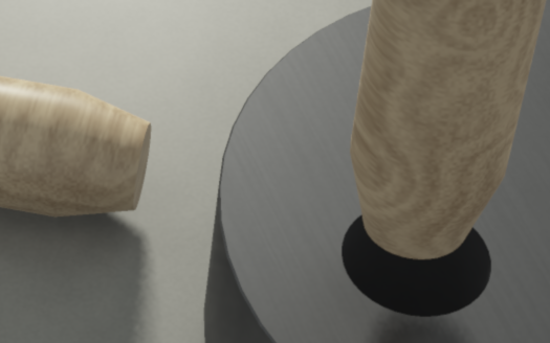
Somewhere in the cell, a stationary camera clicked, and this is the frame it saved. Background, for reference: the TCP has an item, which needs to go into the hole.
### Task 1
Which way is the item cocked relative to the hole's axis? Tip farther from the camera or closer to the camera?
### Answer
Closer
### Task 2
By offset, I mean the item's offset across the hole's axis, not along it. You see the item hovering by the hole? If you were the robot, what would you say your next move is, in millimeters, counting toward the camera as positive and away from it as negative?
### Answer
-0.7 mm
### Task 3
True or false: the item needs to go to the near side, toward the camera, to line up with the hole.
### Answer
False
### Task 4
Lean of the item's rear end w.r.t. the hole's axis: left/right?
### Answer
Left
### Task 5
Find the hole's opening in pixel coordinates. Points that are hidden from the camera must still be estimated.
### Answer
[416, 257]
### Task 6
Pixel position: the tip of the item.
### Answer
[414, 223]
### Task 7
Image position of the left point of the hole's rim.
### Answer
[343, 239]
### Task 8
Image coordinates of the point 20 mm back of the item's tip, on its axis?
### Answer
[436, 114]
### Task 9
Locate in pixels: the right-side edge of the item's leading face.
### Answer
[466, 233]
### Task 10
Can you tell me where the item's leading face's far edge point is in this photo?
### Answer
[423, 189]
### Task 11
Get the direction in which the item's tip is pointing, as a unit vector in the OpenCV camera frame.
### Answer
[-0.02, 0.69, 0.72]
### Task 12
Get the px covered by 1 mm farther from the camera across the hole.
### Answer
5.2
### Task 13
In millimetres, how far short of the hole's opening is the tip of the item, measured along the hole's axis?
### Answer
7.9 mm
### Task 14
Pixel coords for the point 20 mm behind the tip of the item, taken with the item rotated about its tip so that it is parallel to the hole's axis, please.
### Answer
[439, 125]
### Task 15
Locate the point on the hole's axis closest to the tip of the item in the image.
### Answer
[425, 222]
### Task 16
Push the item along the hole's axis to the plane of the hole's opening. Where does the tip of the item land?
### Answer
[406, 258]
